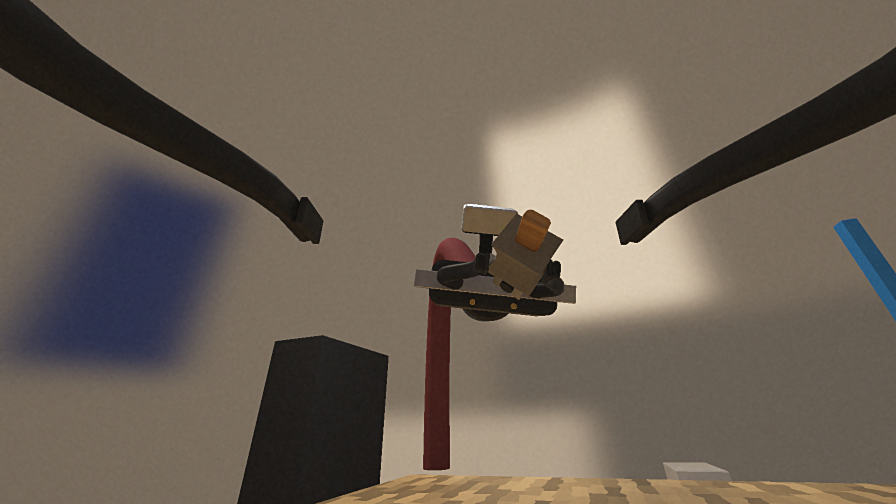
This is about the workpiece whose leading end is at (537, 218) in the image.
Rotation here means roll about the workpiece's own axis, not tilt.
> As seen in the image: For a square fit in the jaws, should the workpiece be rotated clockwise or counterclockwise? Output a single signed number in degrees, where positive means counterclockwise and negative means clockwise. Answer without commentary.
31
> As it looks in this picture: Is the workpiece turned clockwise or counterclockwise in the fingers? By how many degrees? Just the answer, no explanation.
clockwise, 31 degrees
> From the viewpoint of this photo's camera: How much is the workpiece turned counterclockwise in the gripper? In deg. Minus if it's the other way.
-31
